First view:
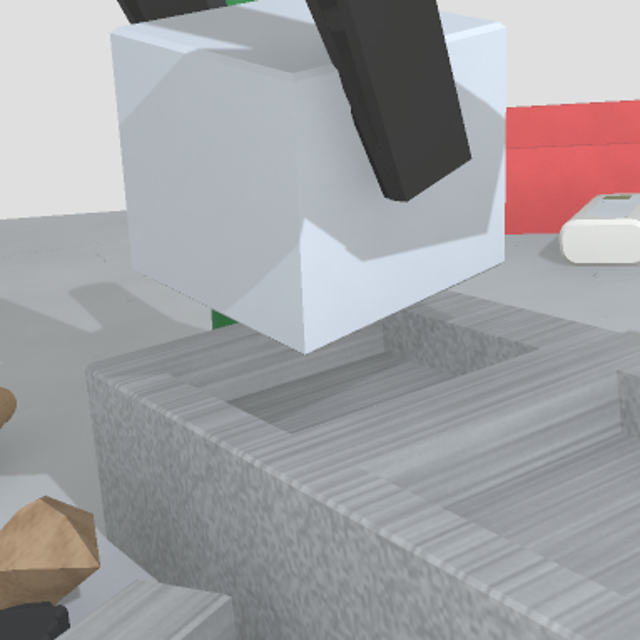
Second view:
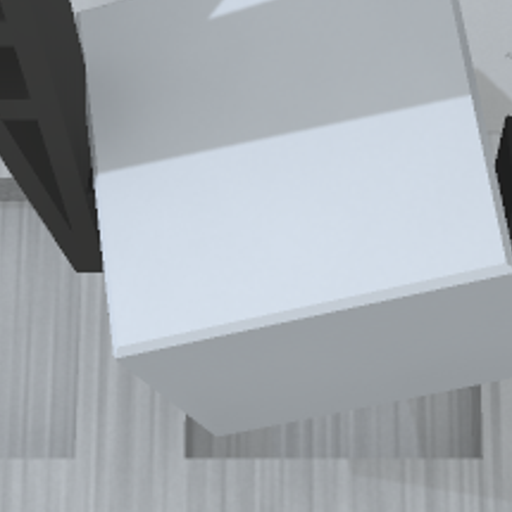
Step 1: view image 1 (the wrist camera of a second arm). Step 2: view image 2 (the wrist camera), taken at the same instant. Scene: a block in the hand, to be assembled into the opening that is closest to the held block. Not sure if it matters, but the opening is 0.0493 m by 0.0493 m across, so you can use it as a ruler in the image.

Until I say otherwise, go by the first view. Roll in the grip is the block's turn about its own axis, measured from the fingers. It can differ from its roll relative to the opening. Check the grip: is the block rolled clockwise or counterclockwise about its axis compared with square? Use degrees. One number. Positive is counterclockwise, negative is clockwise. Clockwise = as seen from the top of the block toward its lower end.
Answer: 9

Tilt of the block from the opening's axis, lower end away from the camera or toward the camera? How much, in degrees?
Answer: away, 11°

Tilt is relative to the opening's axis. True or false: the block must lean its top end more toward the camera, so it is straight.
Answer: False

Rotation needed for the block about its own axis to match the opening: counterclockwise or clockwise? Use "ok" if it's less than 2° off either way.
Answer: clockwise

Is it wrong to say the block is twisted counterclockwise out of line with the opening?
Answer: No

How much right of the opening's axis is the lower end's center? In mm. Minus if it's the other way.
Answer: -2.4

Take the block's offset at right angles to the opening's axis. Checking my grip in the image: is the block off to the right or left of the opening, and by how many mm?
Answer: Left, 2.4 mm

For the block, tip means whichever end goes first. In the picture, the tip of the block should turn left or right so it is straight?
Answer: right

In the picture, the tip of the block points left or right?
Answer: left

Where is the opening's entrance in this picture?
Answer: (342, 358)

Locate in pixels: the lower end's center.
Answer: (319, 270)

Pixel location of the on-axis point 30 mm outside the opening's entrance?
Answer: (325, 189)

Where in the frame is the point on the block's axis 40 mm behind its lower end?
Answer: (309, 44)

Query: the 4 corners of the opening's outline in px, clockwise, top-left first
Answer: (153, 367), (379, 303), (540, 348), (291, 434)

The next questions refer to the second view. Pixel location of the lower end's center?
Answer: (340, 269)

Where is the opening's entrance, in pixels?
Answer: (333, 314)

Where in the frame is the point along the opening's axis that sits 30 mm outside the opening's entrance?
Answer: (338, 252)

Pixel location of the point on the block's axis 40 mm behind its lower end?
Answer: (283, 142)

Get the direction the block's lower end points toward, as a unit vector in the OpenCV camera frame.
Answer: [0.19, 0.20, 0.96]

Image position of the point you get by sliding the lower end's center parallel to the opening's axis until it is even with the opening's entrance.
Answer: (337, 301)

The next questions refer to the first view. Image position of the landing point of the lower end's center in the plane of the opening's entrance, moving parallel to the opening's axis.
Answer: (329, 360)
